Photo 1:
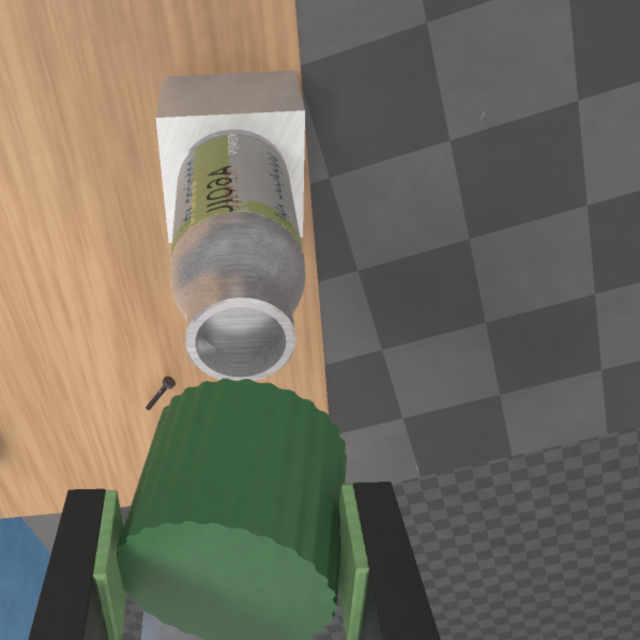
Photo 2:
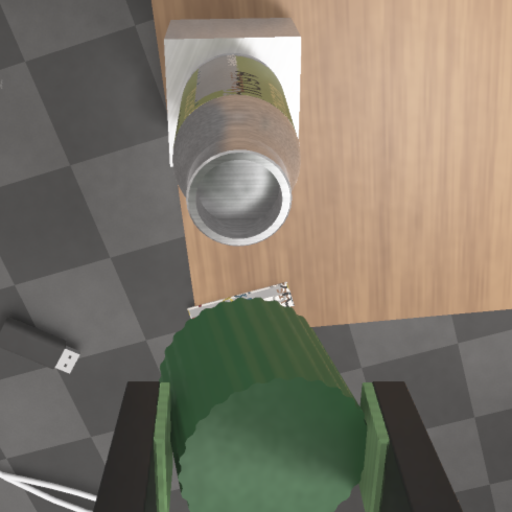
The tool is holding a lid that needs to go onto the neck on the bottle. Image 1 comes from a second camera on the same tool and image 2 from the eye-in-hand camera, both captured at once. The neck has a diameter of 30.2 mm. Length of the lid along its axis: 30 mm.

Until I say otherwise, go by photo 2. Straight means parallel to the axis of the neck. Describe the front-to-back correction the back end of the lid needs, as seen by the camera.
Leaning away from the camera
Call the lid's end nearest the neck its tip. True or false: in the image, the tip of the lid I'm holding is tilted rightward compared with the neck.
False
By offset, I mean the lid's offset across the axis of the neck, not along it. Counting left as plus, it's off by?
1.7 mm
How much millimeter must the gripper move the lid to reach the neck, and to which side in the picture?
1.7 mm to the right
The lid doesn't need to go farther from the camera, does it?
No, it doesn't.
